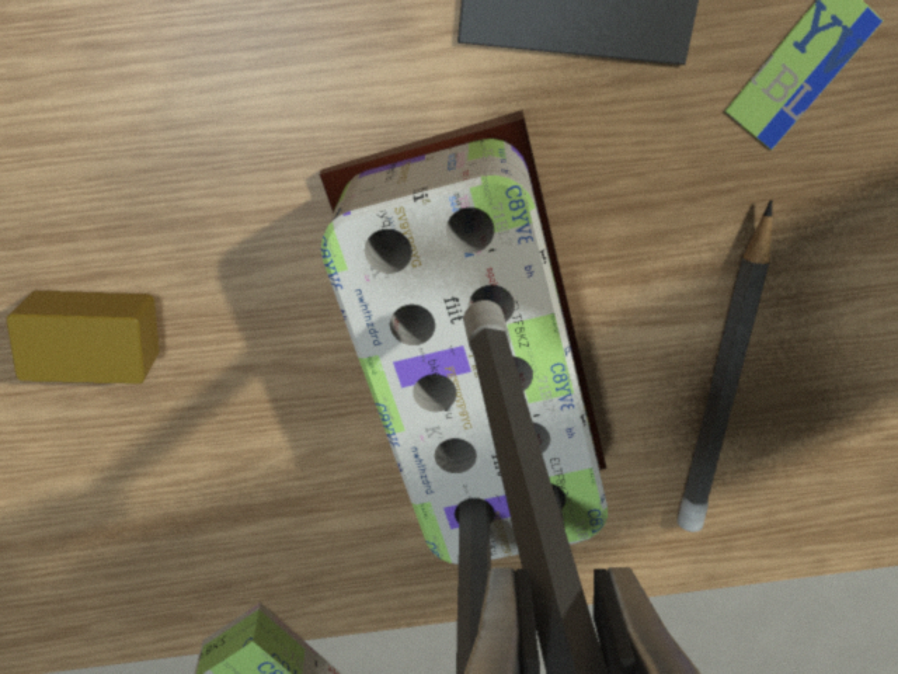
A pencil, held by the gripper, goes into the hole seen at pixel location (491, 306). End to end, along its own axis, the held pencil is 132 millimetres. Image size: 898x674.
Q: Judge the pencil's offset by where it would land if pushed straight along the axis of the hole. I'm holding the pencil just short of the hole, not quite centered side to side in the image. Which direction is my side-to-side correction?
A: Rightward.

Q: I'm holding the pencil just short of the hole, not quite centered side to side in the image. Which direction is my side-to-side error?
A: Leftward.

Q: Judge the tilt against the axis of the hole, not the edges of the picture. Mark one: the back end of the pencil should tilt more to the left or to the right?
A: left

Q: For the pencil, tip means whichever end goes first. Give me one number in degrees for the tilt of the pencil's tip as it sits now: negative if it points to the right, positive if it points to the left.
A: +7°

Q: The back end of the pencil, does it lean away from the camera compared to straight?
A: Yes

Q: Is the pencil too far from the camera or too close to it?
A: Too close to the camera, by 8.4 mm.

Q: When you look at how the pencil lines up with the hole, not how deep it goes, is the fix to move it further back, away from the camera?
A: Yes
